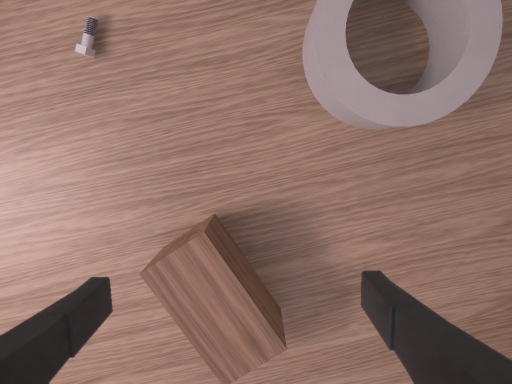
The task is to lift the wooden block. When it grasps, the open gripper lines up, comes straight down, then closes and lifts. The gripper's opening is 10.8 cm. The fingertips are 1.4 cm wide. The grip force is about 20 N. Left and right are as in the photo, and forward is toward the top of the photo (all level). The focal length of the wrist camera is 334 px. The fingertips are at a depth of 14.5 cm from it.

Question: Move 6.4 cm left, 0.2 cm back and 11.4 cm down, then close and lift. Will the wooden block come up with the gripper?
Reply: No

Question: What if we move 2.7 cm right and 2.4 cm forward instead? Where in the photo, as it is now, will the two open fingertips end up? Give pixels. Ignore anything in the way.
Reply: [171, 240] and [426, 234]

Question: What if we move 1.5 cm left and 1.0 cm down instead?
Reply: [88, 284] and [321, 279]

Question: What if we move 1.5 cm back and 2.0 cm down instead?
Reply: [130, 305] and [347, 300]

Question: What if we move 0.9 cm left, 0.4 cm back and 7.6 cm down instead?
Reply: [148, 248] and [311, 244]

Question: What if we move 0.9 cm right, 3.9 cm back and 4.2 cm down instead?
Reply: [162, 326] and [349, 321]

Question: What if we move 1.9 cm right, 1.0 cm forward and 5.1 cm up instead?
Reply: [98, 343] and [486, 334]

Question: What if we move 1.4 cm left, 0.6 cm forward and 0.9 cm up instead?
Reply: [66, 289] and [333, 283]
